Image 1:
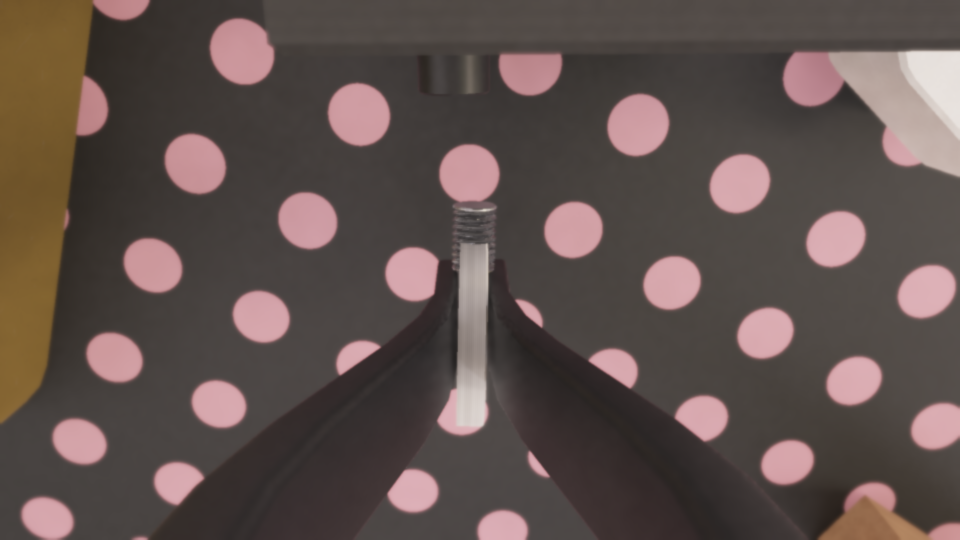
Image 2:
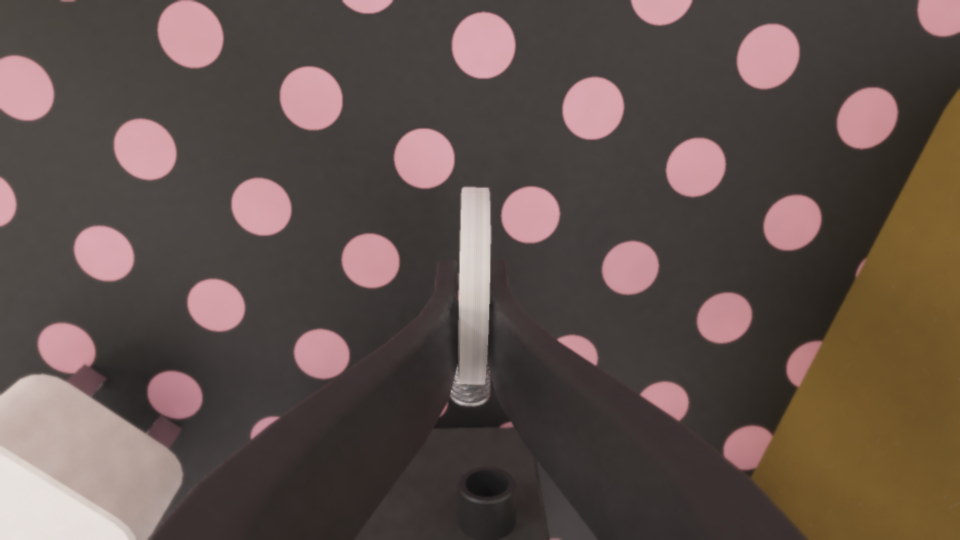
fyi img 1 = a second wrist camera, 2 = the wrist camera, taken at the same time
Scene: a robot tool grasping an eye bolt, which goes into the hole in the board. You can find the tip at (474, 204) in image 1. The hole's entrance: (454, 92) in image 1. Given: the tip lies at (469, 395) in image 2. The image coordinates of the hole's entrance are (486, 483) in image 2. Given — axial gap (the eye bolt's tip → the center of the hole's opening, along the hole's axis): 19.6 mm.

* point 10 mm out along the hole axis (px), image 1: (455, 152)
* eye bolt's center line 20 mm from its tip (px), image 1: (472, 310)
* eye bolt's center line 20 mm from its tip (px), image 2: (472, 304)
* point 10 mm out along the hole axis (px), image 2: (486, 441)
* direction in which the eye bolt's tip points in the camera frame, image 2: [-0.03, 0.92, 0.40]
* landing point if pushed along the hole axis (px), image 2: (470, 479)
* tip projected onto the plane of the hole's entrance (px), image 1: (473, 91)

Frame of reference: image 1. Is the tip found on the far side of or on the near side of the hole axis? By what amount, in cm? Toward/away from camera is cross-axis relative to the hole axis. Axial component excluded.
0.1 cm to the far side

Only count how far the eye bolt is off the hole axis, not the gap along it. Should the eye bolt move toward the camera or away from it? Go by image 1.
toward

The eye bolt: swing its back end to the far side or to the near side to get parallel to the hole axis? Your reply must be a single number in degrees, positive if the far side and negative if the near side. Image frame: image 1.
+4

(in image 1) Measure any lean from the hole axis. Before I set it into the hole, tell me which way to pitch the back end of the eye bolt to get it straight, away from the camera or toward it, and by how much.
Away from the camera by 4°

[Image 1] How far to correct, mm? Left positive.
3 mm

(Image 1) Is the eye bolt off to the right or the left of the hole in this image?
The right

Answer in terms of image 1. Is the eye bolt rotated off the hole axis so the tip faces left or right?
right

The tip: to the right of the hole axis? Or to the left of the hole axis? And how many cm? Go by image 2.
0.3 cm left

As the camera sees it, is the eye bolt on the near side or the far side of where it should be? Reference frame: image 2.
the far side

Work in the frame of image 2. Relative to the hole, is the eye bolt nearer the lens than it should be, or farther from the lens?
Farther
